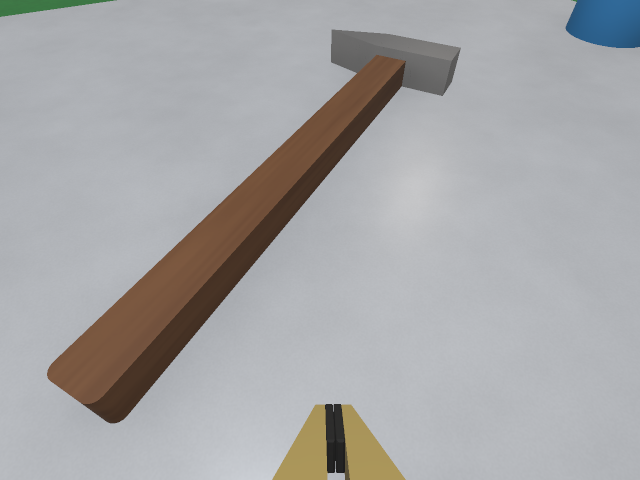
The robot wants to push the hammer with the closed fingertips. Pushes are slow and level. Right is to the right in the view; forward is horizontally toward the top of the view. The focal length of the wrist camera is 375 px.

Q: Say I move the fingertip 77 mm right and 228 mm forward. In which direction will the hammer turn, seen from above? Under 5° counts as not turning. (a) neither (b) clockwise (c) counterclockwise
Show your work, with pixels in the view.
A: The push goes from (333, 417) to (437, 62).
In the view, it goes mostly up.
The center of mass is at (388, 73). Projected to the push's height, it's at (387, 82).
The push's line passes right of the center of mass.
Pushing up, right of the center of mass, turns it counterclockwise.
Answer: c

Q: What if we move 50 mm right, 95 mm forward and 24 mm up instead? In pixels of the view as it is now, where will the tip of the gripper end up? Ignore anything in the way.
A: (455, 145)
